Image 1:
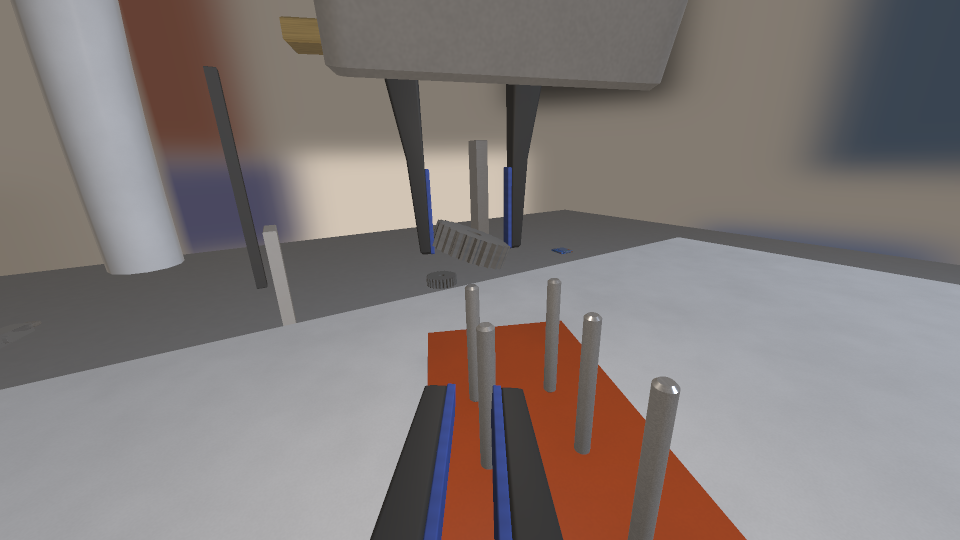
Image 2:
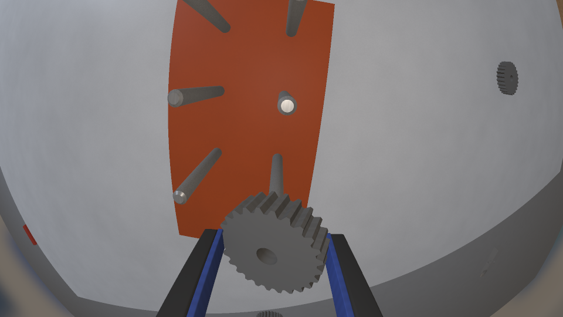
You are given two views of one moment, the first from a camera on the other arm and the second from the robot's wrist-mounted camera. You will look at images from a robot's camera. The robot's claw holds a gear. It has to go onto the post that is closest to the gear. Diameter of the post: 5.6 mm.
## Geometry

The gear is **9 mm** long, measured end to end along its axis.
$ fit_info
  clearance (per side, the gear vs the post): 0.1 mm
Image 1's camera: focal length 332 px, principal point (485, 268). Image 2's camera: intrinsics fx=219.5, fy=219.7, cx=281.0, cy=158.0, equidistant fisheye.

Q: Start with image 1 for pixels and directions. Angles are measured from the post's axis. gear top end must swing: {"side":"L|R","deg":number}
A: {"side":"L","deg":21.2}
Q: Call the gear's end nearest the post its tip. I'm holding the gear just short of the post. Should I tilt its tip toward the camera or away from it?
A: Away from the camera.
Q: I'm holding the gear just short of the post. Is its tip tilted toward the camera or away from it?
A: Toward the camera.
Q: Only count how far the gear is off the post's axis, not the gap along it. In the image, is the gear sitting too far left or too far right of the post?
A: Left
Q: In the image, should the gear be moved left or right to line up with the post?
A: Right
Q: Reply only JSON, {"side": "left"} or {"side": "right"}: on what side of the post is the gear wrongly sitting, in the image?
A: {"side": "left"}
